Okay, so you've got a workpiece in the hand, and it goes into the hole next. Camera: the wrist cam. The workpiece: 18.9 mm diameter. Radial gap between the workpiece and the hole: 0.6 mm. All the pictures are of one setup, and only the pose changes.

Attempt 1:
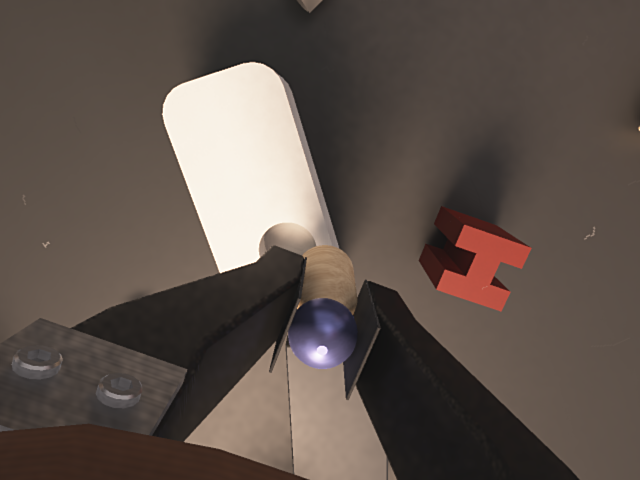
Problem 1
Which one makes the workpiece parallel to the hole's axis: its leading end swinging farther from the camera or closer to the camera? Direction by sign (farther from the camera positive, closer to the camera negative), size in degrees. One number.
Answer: 2
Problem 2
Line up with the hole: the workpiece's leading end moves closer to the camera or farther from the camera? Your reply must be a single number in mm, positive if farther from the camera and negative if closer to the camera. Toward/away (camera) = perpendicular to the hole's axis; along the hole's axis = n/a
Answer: -2.5
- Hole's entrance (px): [287, 250]

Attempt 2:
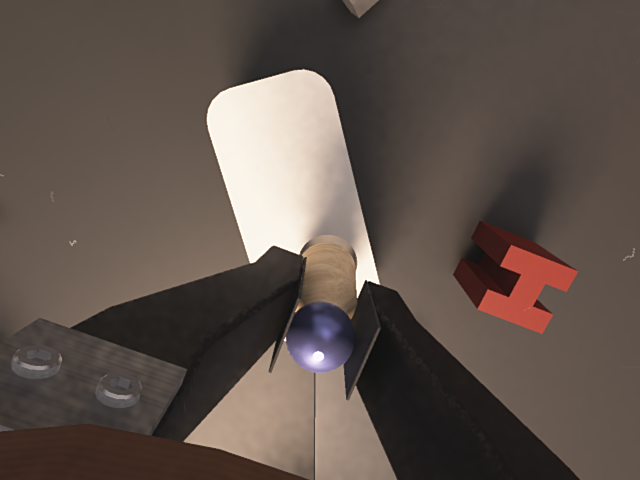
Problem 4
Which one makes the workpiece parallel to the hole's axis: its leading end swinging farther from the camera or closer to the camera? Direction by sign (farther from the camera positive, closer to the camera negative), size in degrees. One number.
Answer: 4
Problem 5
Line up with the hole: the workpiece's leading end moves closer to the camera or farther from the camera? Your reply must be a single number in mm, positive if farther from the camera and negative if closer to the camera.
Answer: -0.6
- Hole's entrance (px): [327, 263]

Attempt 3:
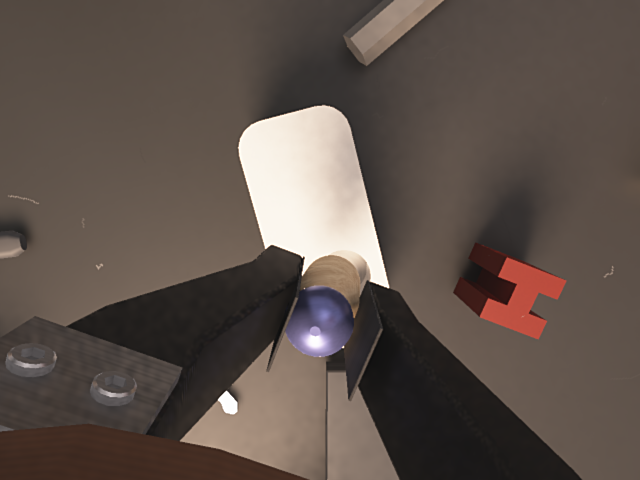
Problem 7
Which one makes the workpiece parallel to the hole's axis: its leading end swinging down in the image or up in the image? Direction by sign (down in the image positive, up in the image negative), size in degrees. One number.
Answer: -2
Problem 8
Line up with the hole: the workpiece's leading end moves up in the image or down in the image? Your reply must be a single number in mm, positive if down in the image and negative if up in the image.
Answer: 2.3
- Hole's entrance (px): [343, 276]

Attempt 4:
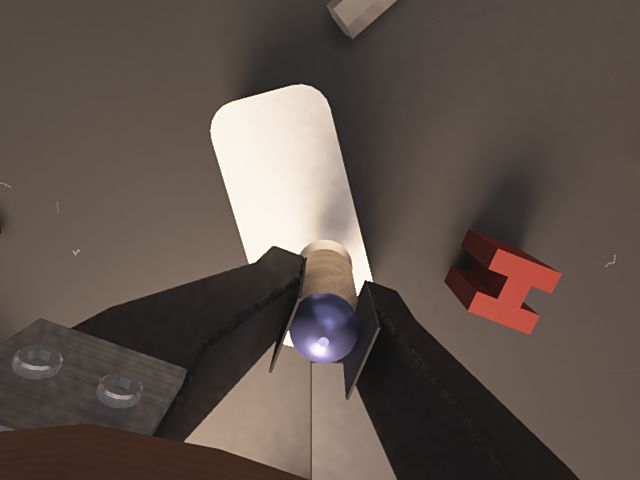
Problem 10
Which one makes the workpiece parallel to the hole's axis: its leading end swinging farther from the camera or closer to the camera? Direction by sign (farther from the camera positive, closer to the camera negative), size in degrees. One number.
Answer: 0
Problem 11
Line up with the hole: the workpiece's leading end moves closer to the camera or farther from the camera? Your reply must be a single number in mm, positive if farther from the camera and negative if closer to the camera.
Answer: 0.0
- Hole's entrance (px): [324, 267]
